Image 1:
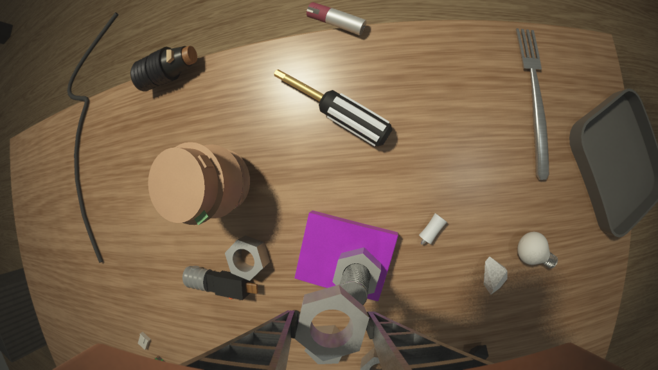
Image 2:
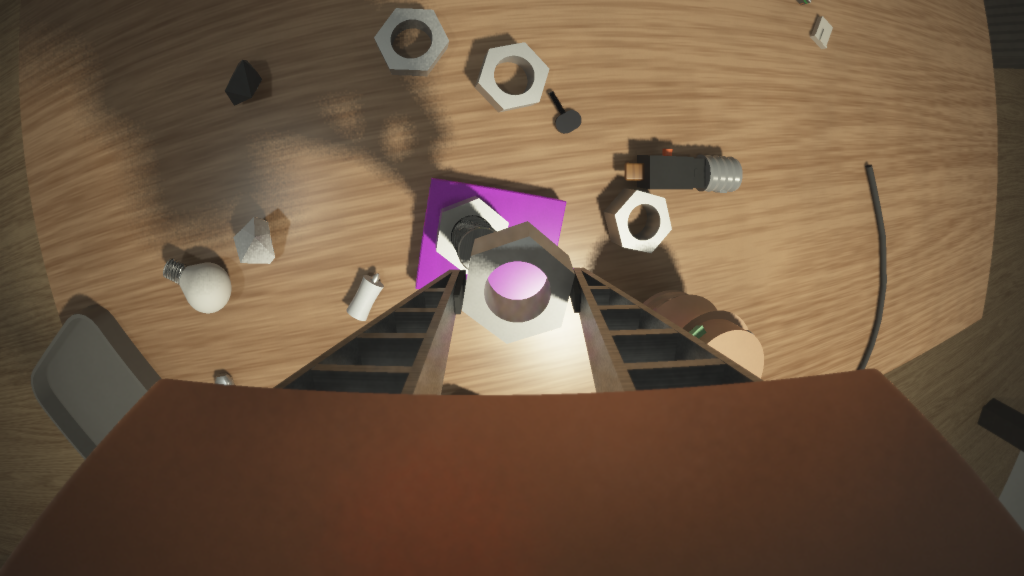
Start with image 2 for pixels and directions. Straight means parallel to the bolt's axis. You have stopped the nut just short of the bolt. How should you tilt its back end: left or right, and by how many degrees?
Right, 11°
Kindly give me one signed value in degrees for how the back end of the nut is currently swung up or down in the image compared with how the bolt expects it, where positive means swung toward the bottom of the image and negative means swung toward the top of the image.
+8°
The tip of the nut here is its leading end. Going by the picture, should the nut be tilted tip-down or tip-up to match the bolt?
tip-down
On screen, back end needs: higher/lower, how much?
Higher, 8°
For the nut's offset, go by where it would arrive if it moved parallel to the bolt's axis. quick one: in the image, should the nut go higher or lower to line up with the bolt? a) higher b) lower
a
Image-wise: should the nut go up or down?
Up
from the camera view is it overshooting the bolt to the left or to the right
to the right
